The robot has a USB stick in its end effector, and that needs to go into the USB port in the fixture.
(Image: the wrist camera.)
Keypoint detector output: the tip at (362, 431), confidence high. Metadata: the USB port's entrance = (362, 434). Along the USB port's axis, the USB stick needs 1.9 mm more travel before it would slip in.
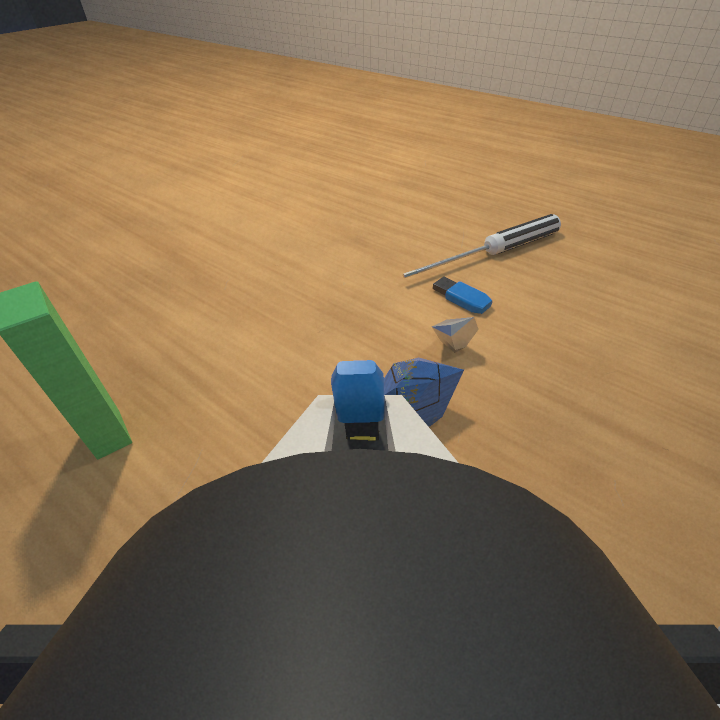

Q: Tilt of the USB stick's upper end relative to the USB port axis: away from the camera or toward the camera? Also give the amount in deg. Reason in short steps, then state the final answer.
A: If it were straight, the USB stick would be seen about 36° from end-on
It's seen about 30° from end-on
Its upper end leans 36 - 30 = 6° toward the camera, so its tip points away from the camera
So: 6° toward
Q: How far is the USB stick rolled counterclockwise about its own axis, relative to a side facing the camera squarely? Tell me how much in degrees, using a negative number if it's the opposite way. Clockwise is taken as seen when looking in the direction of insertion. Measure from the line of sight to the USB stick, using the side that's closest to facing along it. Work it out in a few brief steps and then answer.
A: Across its tip, its midline runs from (346, 432) to (378, 431)
Square to the camera, that would run from (346, 433) to (378, 429)
So it's rolled about 5° clockwise
So: -5
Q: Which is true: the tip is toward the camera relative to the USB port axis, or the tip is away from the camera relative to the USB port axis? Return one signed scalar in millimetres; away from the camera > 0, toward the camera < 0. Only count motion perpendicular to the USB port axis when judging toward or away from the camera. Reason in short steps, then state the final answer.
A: Tip at (362, 431), USB port at (362, 434)
Gap along the axis ≈ 1.9 mm
Pushed straight in, it lands at (362, 434)
Its miss has a component of 0.2 px away from the camera
Scale that way ≈ 2.2 px/mm
Offset = 0.2 / 2.2 = 0.1 mm
So: 0.1
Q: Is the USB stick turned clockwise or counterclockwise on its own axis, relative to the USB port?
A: Counterclockwise
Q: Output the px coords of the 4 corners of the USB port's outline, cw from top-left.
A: (346, 428), (379, 430), (378, 440), (345, 439)
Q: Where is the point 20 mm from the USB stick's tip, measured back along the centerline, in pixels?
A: (359, 401)
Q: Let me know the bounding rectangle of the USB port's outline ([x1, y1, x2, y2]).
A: [345, 428, 379, 440]
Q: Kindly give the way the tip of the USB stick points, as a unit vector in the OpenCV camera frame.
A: [0.05, 0.63, 0.77]
